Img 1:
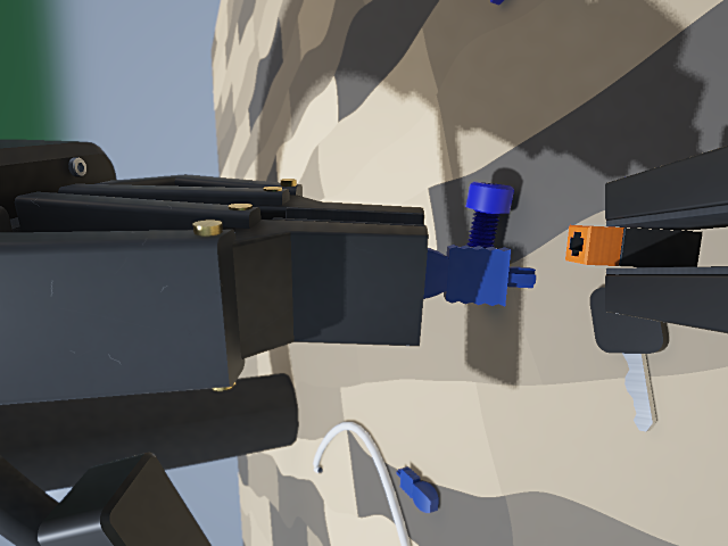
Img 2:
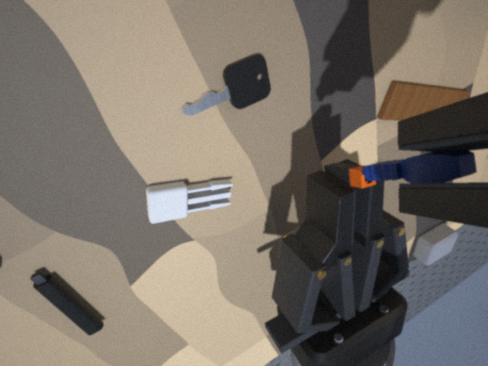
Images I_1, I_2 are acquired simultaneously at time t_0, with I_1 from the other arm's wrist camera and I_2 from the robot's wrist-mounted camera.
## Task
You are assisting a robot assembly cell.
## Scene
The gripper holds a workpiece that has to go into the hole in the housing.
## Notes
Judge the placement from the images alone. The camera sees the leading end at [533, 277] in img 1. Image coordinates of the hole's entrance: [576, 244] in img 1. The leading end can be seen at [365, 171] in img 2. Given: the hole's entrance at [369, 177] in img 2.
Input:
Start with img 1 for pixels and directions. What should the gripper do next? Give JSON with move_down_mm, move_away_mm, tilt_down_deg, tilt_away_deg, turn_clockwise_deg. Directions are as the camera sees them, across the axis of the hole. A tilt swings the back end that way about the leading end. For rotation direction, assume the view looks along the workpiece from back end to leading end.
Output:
{"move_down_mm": -7.6, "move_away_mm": -5.6, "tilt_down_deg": 0, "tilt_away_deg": -9, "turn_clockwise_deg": -1}
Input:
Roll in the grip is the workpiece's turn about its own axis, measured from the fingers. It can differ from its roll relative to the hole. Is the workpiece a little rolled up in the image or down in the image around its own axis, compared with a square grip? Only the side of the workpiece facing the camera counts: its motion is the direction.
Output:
up
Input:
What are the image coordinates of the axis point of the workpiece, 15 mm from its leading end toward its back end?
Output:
[463, 274]
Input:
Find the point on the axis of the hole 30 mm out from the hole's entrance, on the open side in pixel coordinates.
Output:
[432, 237]
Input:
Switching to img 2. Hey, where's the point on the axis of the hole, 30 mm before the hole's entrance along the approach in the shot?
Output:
[443, 189]
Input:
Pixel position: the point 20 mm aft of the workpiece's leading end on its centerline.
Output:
[412, 168]
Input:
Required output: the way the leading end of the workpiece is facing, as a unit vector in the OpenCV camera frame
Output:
[-0.37, 0.01, 0.93]
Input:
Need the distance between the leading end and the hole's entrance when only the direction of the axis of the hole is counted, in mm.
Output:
5.9
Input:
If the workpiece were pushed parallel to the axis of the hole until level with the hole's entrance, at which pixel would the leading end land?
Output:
[354, 169]
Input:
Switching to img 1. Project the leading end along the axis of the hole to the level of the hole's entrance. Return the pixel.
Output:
[559, 279]
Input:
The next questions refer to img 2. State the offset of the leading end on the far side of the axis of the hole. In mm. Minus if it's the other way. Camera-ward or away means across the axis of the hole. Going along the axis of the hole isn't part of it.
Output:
-9.2
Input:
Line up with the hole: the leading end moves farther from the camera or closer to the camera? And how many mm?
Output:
9.2 mm farther
